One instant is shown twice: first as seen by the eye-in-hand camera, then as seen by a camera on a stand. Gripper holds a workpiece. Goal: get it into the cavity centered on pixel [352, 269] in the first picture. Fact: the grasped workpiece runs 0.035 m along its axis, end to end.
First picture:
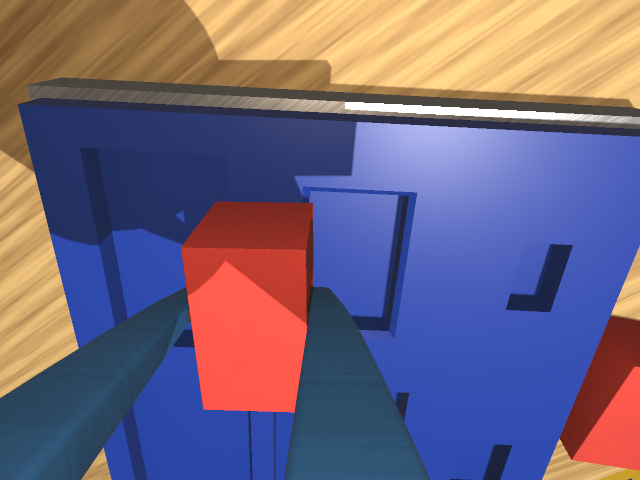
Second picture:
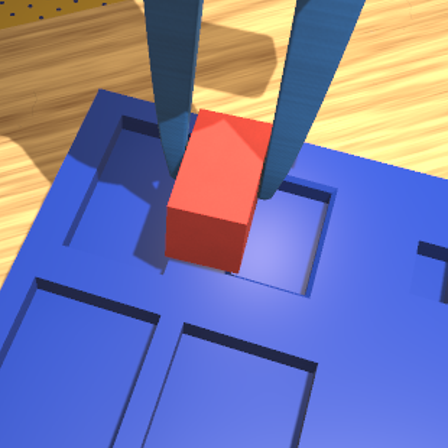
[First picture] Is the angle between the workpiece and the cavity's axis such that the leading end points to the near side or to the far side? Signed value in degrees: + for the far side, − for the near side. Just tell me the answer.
2
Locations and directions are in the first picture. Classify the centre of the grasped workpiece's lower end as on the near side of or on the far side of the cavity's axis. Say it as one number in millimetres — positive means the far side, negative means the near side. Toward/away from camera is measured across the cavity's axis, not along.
4.0
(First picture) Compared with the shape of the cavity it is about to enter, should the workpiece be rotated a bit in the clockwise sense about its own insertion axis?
Yes
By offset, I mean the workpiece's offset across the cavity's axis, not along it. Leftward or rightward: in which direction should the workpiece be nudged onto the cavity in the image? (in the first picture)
Rightward
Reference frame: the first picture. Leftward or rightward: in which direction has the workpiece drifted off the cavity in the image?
Leftward
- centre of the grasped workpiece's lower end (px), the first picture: [268, 275]
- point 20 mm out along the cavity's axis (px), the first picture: [355, 303]
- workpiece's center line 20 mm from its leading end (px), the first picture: [258, 307]
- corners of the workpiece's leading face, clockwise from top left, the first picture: [215, 201], [313, 202], [313, 340], [229, 338]
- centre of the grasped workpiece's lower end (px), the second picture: [216, 215]
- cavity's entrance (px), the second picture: [283, 229]
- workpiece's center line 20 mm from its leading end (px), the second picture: [219, 186]
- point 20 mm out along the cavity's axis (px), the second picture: [290, 202]
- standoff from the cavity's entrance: 1.5 mm
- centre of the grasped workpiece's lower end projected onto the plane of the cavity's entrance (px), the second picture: [215, 217]
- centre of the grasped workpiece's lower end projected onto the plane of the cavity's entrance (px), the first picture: [268, 273]
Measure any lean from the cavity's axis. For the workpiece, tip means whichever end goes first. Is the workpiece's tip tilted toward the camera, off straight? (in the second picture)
Yes.
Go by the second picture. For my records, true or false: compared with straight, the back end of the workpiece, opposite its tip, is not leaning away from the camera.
False
